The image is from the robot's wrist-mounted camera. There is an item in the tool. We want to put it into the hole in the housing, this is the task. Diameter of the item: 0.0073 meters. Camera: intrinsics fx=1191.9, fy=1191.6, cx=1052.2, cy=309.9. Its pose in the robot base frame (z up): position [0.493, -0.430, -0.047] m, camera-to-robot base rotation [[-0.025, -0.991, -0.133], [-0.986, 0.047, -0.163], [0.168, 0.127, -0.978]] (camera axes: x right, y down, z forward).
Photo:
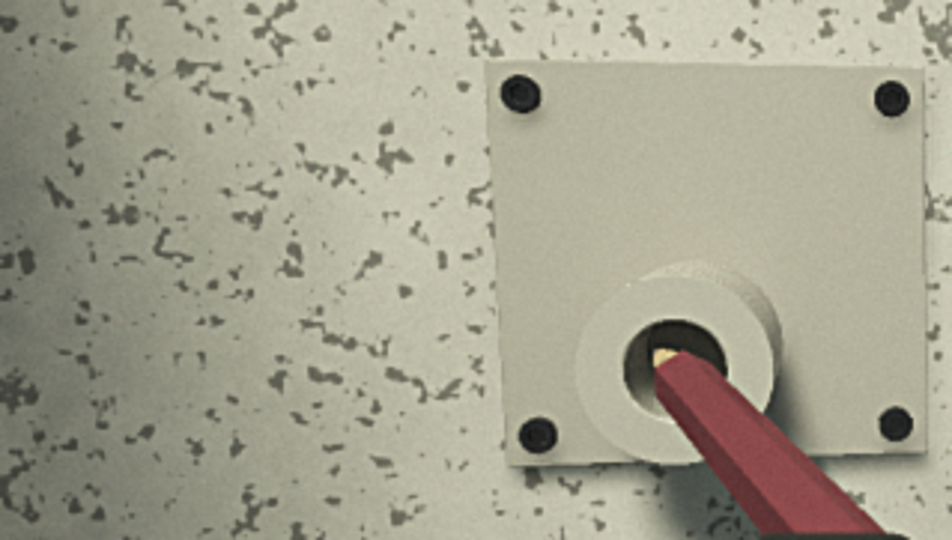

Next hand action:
Tilt the item's back end 19° left and 4° up in the image, pivoting on its leading end. Shift the item 6 mm down in the image. Then guide it straight in.

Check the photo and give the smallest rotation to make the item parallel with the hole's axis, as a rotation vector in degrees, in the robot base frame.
[-19, 4, 0]

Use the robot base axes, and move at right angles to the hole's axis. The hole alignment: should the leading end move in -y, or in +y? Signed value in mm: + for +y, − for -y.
+1

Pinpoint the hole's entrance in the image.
(675, 371)

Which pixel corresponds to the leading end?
(656, 351)

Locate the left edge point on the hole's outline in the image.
(622, 372)

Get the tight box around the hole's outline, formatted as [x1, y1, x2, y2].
[622, 321, 727, 420]

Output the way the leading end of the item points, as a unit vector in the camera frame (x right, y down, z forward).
[-0.48, -0.18, 0.86]

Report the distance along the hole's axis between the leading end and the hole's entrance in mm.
Can't tell exactly when looking along the axis: about 12 to 32 mm. A side view would settle it.

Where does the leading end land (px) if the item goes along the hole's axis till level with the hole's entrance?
(677, 330)

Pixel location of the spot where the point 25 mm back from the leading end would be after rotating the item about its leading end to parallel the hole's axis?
(620, 387)

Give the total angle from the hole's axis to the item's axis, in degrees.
19
